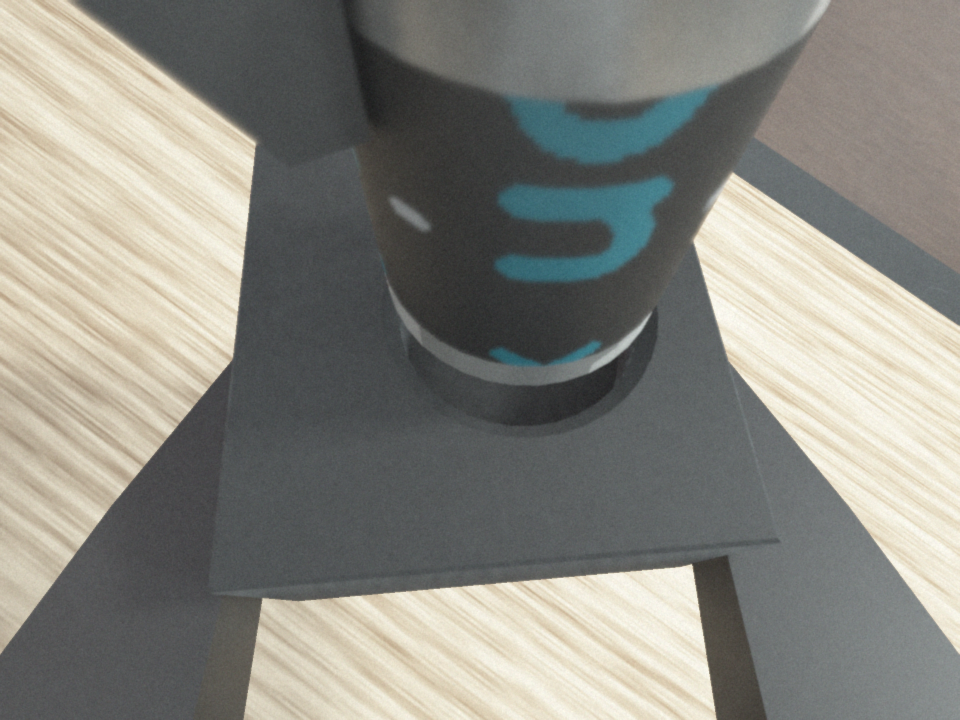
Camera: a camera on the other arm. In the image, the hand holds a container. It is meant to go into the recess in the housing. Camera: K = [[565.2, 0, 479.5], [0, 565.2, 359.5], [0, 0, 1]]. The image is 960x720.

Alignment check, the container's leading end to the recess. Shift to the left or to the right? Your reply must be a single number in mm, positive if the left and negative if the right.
-0.4
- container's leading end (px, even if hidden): [520, 270]
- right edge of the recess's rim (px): [641, 321]
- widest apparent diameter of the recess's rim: 244 px
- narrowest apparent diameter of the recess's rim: 211 px
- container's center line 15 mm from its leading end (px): [533, 176]
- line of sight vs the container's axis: 34 degrees
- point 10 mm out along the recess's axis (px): [526, 258]
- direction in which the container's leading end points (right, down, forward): [-0.01, 0.42, 0.91]
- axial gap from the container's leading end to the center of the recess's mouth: 8.0 mm
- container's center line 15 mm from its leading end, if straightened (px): [533, 176]
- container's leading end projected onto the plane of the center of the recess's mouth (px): [516, 306]
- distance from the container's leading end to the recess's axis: 0.5 mm
